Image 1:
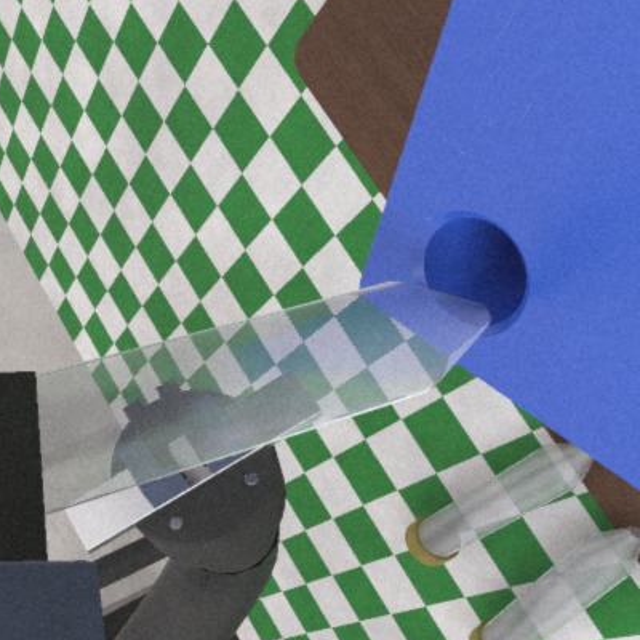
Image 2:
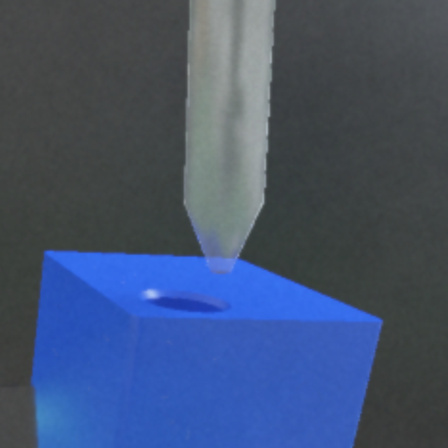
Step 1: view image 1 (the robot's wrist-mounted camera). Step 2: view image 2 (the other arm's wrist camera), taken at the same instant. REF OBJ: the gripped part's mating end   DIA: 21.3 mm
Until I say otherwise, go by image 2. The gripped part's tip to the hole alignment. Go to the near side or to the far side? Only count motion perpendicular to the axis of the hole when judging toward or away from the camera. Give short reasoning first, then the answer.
Image 2: tip at [220, 272], hole at [184, 300]
Image 1: tip at [477, 316], hole at [466, 275]
Let g be the gap along the axis, d the offset away from image 2's camera, and s the offset to the right in image 2
s ≈ 8.7 mm
In image 2 it looks 9.2 mm out along the axis: 0.98 g + 0.21 d = 9.2
In image 1 it looks 1.3 mm out along the axis: 0.66 g - 0.74 d - 0.12 s = 1.3
Solving: g = 8.5 mm, d = 4.4 mm
So: Near side
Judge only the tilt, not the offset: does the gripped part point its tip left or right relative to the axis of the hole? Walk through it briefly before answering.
Tip at [220, 272]
50 mm back along its center line: [228, 83]
If it were straight, that would be at [252, 84]
The difference has a component of 23.8 px left
At about 3.89 px/mm, that's 23.8 / 3.89 = 6.1 mm
Its rear end leans asin(6.1 / 50) = 7° that way, so its tip points right
So: Right
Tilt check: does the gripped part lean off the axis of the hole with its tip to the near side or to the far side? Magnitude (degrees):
Near side, 1°
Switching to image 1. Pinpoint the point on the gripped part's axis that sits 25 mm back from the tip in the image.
[374, 346]
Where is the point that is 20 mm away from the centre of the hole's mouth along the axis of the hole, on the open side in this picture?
[393, 308]
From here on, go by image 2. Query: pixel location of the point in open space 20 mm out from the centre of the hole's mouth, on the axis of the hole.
[195, 229]
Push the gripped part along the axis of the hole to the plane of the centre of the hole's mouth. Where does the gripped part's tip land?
[215, 301]
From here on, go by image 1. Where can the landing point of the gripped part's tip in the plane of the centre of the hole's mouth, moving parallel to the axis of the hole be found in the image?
[508, 301]
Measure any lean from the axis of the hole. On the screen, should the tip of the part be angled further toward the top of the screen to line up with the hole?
Yes
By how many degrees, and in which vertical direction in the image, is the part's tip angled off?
7° down
